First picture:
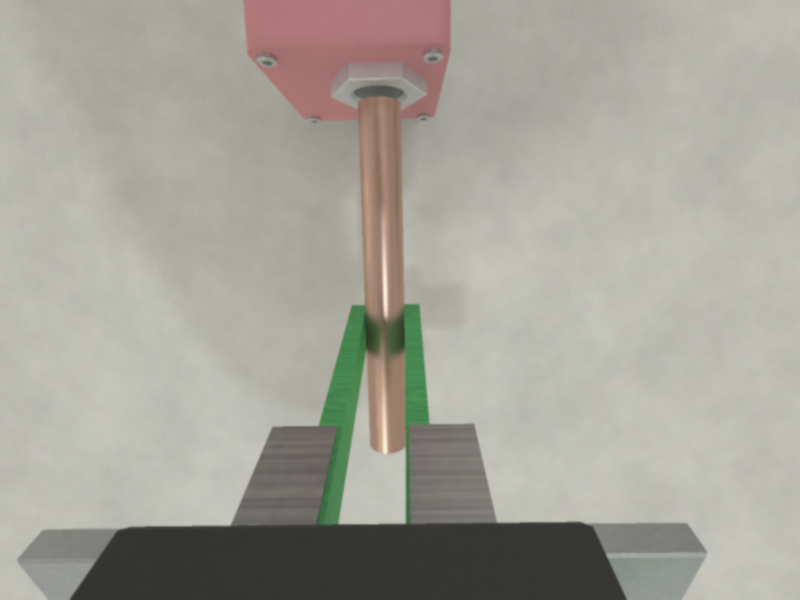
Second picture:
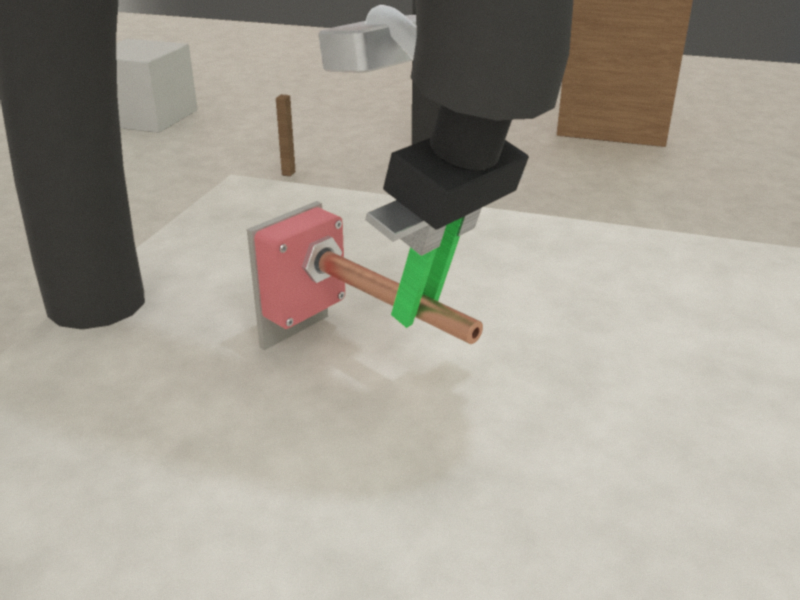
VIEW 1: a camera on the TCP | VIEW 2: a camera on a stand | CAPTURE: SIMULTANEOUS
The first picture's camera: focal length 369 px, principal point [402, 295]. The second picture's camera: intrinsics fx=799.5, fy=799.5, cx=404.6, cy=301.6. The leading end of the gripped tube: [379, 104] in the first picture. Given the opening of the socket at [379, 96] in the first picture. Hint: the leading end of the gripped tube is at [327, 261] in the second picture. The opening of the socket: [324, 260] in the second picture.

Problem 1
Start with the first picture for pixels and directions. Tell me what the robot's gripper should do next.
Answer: It's lined up and straight, so push it straight in.
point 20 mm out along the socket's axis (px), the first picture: [380, 153]
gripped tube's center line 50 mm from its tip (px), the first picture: [382, 240]
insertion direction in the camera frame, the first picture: [-0.02, -0.99, -0.16]
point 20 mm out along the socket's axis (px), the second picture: [343, 269]
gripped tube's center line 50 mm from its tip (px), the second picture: [376, 285]
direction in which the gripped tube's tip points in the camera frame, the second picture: [-0.74, -0.36, 0.58]
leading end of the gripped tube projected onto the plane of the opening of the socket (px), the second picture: [324, 260]
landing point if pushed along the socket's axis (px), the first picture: [379, 96]
